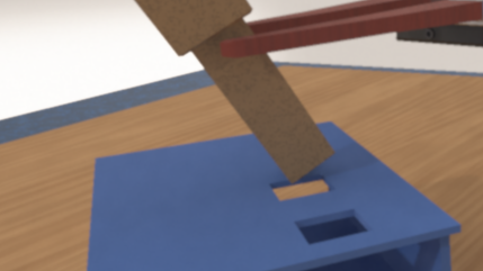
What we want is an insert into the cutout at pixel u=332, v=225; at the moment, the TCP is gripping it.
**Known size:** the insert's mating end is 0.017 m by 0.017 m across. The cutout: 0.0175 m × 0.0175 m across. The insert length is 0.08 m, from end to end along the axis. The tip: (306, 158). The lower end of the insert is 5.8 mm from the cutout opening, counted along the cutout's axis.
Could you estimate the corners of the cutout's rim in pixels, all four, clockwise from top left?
(293, 221), (353, 208), (373, 230), (309, 244)
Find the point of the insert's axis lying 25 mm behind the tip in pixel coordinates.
(265, 102)
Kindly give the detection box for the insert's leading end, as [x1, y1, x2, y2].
[278, 135, 334, 183]
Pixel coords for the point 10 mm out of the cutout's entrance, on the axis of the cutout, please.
(329, 191)
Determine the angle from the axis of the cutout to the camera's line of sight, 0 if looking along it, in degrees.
67
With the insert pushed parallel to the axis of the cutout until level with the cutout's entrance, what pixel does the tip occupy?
(307, 175)
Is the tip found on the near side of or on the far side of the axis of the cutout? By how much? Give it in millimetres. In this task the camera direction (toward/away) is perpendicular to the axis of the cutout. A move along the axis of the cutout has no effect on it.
46 mm to the far side
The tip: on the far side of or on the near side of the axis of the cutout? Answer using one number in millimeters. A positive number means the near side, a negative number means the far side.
-46
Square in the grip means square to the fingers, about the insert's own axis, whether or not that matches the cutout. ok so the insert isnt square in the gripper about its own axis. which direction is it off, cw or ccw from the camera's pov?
cw
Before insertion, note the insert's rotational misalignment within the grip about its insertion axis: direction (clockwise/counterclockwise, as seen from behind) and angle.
Clockwise, 24°
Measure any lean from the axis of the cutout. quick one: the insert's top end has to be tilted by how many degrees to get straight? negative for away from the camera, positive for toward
-17°
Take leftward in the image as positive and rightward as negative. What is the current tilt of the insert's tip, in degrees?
-25°
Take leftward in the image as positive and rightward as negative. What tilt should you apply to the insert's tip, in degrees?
25°
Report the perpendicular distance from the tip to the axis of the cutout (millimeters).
46
